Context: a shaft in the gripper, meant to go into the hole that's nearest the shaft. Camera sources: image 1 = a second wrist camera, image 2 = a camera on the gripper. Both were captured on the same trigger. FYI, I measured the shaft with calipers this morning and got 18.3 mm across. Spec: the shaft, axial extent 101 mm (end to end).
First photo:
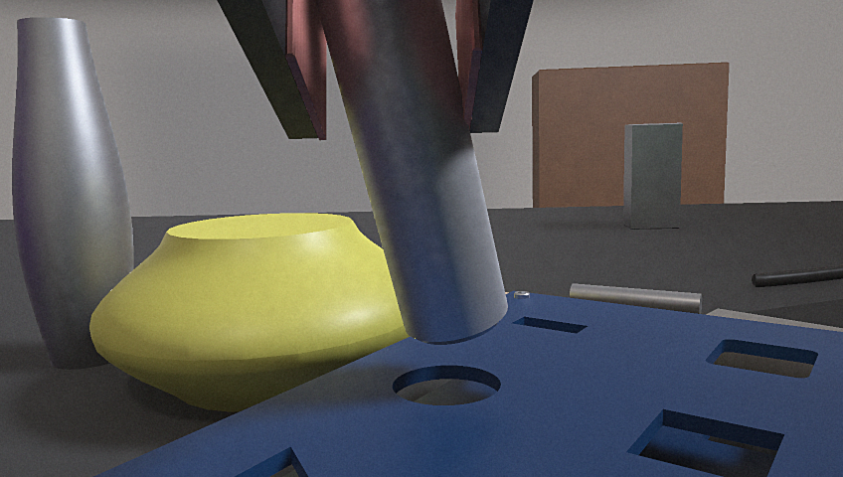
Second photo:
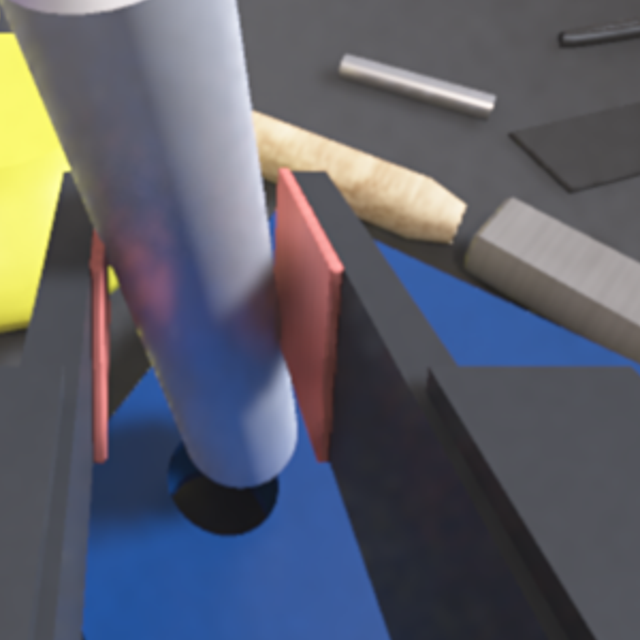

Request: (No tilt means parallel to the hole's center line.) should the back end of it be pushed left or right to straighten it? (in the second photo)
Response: right

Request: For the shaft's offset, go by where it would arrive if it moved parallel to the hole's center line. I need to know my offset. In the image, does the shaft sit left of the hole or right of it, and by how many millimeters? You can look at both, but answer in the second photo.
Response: Right of it, 1.6 mm

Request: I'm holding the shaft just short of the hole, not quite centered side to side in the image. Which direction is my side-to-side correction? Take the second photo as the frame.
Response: Leftward.

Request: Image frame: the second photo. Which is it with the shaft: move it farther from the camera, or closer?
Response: Move it closer to the camera, 3.3 mm.

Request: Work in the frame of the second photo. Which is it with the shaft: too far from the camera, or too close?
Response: Too far from the camera, 3.3 mm.

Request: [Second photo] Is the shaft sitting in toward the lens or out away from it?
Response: out

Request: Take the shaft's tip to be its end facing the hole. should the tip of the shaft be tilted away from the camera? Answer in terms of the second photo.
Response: no
